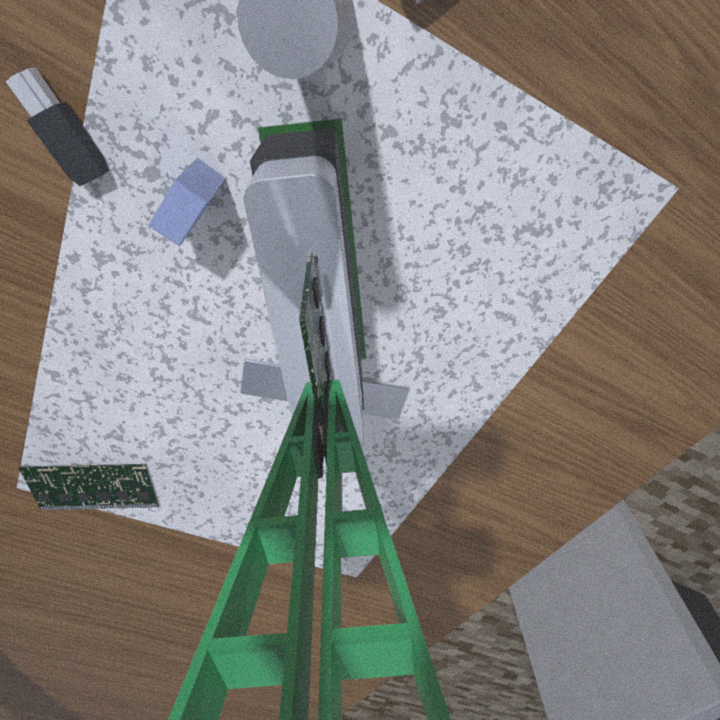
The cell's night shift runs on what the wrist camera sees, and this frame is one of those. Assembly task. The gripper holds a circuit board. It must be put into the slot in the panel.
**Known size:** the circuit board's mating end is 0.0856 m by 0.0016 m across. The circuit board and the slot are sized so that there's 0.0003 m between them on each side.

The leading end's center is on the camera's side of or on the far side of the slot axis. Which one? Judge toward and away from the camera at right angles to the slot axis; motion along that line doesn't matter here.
camera's side

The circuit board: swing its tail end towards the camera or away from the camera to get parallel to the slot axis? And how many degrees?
0°

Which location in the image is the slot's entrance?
(329, 354)

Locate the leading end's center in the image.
(327, 360)

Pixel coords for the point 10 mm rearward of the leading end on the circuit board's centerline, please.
(326, 376)

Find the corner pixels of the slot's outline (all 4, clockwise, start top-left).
(312, 259), (318, 259), (343, 429), (338, 430)

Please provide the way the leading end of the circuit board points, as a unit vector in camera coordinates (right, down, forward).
[-0.03, -0.56, 0.83]

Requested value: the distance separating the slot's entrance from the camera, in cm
20.7 cm

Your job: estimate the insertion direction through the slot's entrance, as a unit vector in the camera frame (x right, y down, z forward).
[-0.03, -0.56, 0.83]

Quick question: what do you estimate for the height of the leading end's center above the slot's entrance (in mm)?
17 mm

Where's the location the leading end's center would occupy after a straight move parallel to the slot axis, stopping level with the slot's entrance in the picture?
(328, 337)
